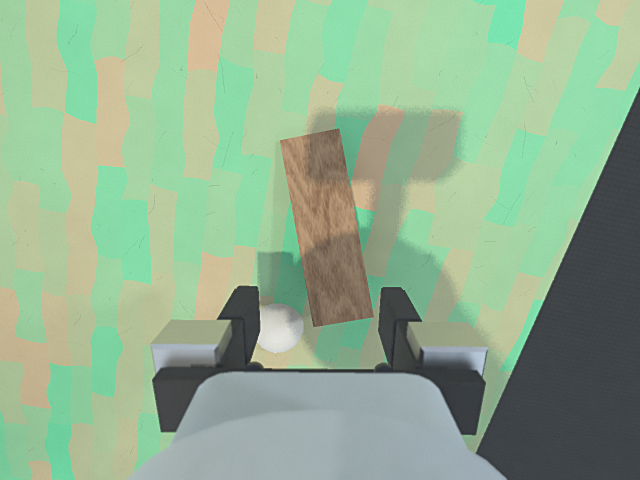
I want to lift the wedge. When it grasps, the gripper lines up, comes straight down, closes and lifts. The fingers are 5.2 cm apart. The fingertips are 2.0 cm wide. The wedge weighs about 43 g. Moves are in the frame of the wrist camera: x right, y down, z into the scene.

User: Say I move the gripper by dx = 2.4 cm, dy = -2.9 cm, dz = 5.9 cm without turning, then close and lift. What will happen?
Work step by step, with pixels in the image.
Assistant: Open fingertips: (316, 241) and (400, 242)
Their height above the table: 0.7 cm
Way in: a finger hits the wedge at (313, 268).
Answer: A finger hits the wedge on the way in.
